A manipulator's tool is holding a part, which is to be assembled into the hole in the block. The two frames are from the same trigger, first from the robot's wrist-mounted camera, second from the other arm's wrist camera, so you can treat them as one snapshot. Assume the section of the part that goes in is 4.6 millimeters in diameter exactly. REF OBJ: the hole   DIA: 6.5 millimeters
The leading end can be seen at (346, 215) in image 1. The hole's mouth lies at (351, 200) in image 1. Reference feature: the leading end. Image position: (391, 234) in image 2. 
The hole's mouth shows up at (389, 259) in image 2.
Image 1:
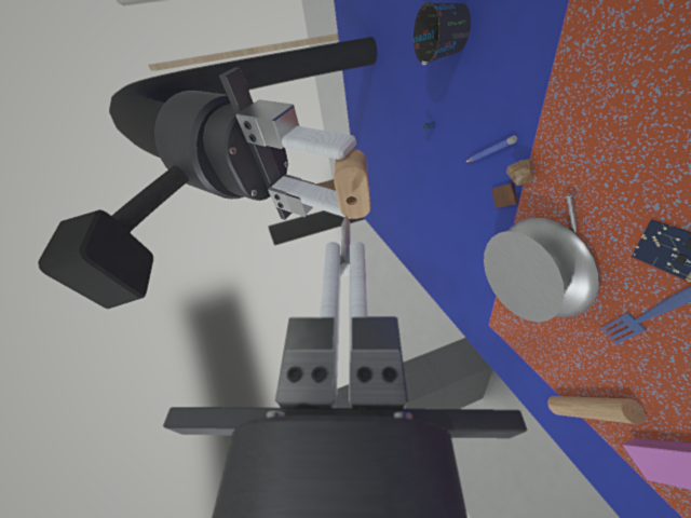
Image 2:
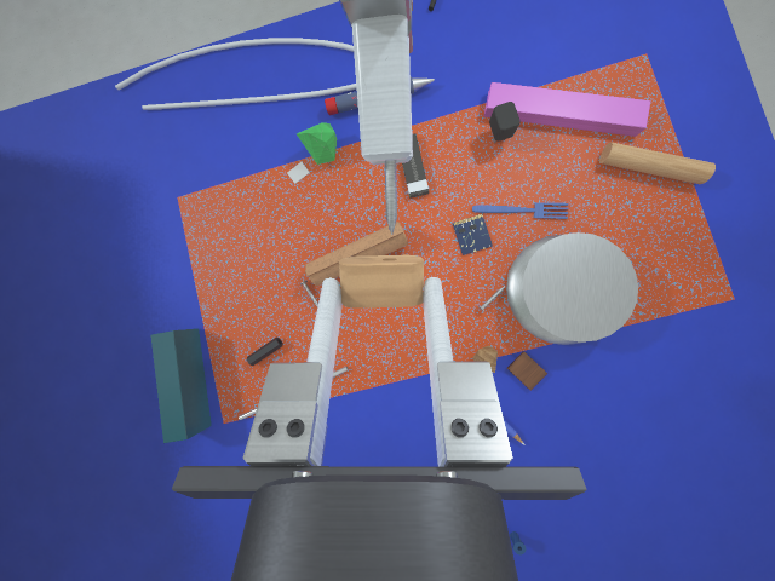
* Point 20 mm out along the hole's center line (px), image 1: (351, 224)
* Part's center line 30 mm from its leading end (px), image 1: (345, 255)
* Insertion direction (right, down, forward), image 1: [0.01, -0.78, 0.63]
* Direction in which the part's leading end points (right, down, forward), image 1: [0.02, -0.78, 0.63]
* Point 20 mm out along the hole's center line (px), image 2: (388, 211)
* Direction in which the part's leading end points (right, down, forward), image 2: [0.02, 0.96, 0.29]
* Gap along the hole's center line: 11 mm
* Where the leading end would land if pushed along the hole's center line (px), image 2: (392, 261)
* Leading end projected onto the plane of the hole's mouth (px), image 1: (346, 203)
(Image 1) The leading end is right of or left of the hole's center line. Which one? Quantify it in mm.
Left, 3 mm
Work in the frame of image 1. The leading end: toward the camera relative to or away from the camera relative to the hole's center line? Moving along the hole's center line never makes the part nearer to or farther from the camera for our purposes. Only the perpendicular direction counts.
Away
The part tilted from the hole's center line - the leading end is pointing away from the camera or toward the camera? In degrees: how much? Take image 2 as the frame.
0°
